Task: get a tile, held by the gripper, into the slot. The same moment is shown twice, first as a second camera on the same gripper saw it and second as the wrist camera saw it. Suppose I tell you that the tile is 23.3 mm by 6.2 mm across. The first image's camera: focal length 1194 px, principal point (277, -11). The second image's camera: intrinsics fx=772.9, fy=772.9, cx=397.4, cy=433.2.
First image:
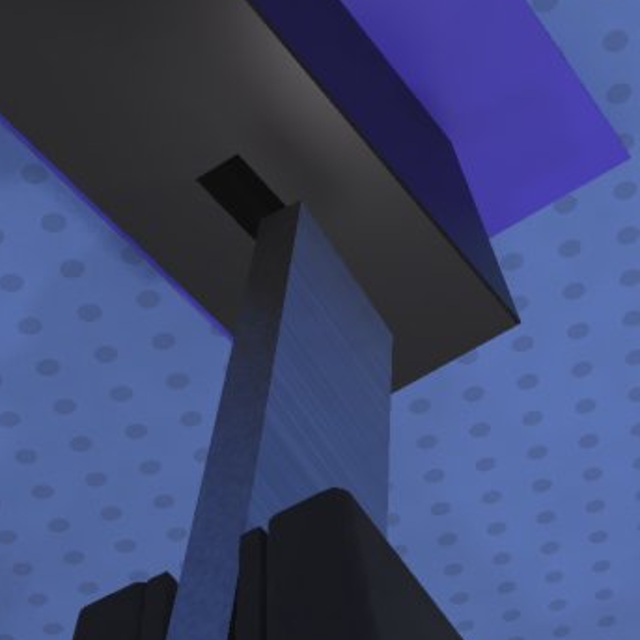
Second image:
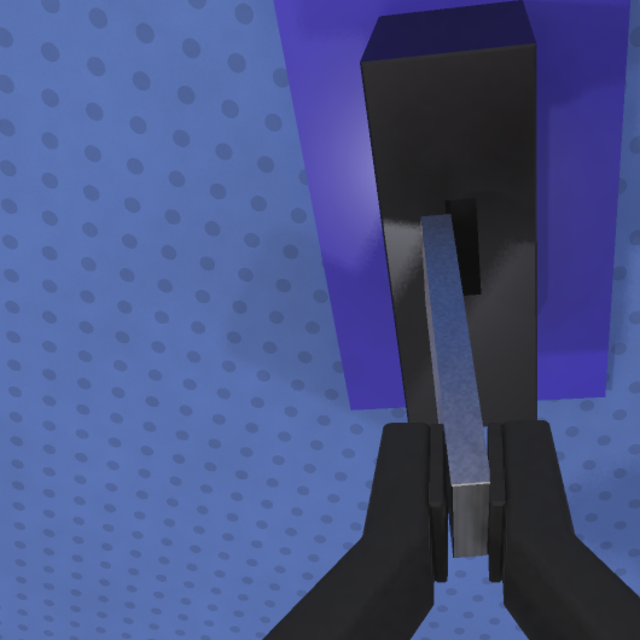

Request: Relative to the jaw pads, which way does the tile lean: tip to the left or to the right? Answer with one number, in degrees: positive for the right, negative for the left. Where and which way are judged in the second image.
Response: -5
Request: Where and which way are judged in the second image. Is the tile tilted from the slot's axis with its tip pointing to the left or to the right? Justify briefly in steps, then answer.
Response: Tip at (437, 259)
50 mm back along its center line: (460, 441)
If it were straight, that would be at (429, 392)
The difference has a component of 32.7 px to the right
At about 5.79 px/mm, that's 32.7 / 5.79 = 5.6 mm
Its rear end leans asin(5.6 / 50) = 6° that way, so its tip points to the left
=> left
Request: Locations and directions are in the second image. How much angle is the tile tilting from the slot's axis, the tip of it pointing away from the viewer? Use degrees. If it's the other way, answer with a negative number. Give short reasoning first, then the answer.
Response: Tip at (437, 259)
50 mm back along its center line: (460, 441)
If it were straight, that would be at (429, 392)
The difference has a component of 54.4 px away from the viewer
At about 4.59 px/mm, that's 54.4 / 4.59 = 11.9 mm
Its rear end leans asin(11.9 / 50) = 14° that way, so its tip points toward the viewer
=> -14
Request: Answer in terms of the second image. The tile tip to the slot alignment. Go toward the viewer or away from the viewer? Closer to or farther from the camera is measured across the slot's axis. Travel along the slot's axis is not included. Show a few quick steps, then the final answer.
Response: The second image: tip at (437, 259), slot at (463, 249)
The first image: tip at (327, 277), slot at (267, 220)
Let g be the gap along the axis, d the offset away from the second image's camera, and s the offset to the right in the second image
s ≈ -5.9 mm
In the second image it looks 2.0 mm out along the axis: 0.43 g + 0.9 d + 0.03 s = 2.0
In the first image it looks 8.5 mm out along the axis: 0.66 g - 0.7 d + 0.28 s = 8.5
Solving: g = 11.9 mm, d = -3.3 mm
=> away
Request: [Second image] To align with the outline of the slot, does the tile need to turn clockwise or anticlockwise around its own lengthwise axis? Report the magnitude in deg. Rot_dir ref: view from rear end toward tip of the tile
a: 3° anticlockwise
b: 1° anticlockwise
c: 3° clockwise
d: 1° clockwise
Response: a
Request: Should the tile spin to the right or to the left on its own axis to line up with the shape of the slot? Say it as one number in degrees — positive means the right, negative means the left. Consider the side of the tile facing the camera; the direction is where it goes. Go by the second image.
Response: -3
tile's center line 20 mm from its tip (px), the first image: (315, 377)
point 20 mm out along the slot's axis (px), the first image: (283, 326)
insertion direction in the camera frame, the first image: [-0.11, -0.49, 0.86]
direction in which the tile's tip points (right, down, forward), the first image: [0.11, -0.36, 0.93]
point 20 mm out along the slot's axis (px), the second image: (463, 290)
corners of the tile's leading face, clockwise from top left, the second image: (420, 216), (450, 213), (452, 297), (425, 300)
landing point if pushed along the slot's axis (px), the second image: (438, 235)
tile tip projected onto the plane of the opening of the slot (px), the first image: (315, 216)
